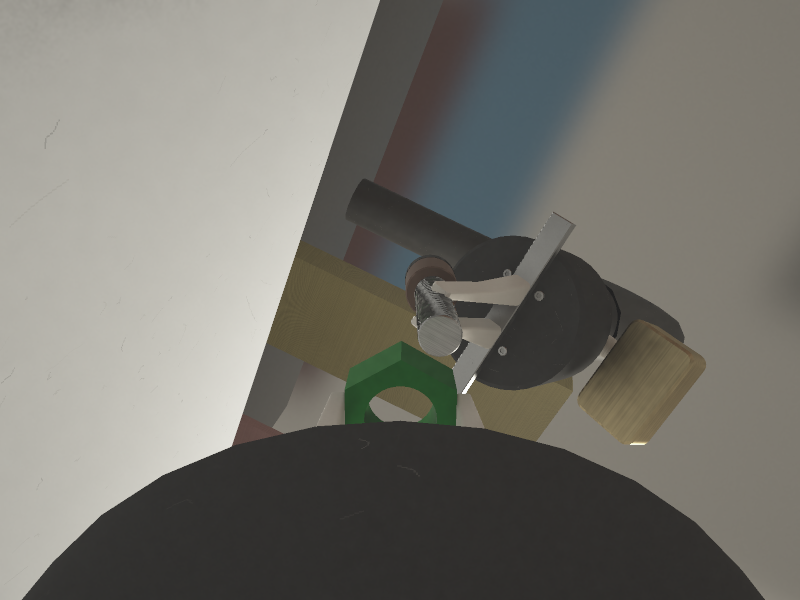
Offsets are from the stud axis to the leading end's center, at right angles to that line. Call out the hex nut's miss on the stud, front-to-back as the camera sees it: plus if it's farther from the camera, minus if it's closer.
-4 mm
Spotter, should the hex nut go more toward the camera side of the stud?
No
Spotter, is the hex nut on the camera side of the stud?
Yes
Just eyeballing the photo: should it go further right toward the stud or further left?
It should go further right.
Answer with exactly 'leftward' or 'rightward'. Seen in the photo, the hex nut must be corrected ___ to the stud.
rightward
